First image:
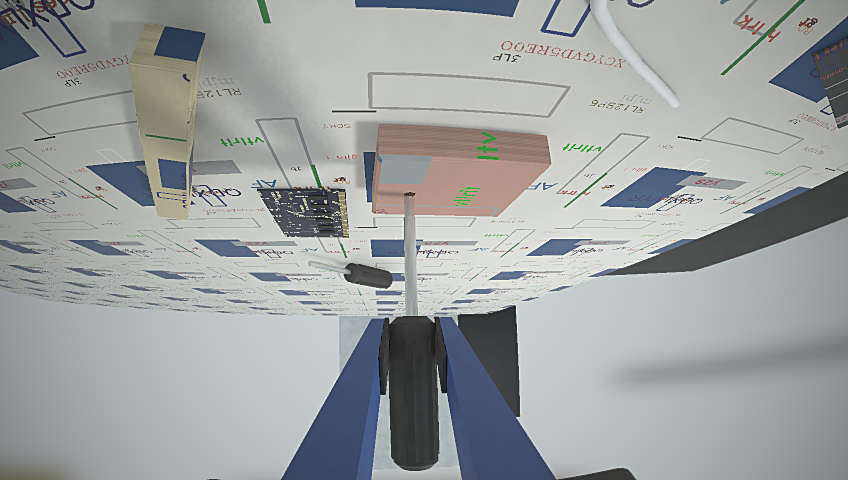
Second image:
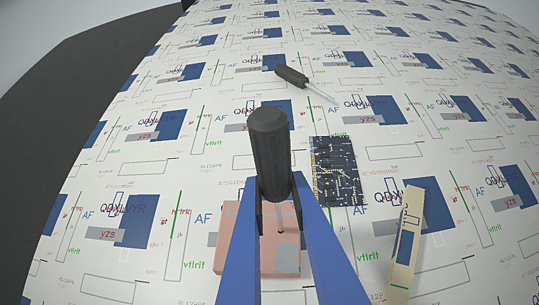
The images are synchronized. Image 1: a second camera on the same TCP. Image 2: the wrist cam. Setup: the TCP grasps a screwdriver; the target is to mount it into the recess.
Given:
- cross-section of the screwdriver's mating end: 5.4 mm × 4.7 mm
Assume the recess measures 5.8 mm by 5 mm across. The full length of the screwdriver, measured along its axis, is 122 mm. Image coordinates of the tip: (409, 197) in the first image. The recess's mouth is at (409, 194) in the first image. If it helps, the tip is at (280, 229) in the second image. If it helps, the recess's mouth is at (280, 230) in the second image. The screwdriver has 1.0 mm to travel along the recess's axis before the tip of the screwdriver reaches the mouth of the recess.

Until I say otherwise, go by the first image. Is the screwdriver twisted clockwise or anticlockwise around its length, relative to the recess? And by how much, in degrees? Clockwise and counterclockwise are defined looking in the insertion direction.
Can't tell exactly from this view: somewhere between 0.0° and 41.0° anticlockwise. I'd look again from closer, or from another side.

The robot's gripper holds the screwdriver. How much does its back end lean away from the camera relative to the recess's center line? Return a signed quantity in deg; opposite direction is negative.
0.0
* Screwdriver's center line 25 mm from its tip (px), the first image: (410, 249)
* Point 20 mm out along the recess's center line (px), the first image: (410, 236)
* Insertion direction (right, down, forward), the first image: [-0.03, -0.97, 0.25]
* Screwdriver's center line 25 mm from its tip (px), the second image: (279, 214)
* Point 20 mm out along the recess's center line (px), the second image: (279, 219)
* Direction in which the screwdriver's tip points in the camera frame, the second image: [0.09, 0.68, 0.73]
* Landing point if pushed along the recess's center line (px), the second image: (280, 229)
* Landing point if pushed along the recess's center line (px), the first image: (409, 195)
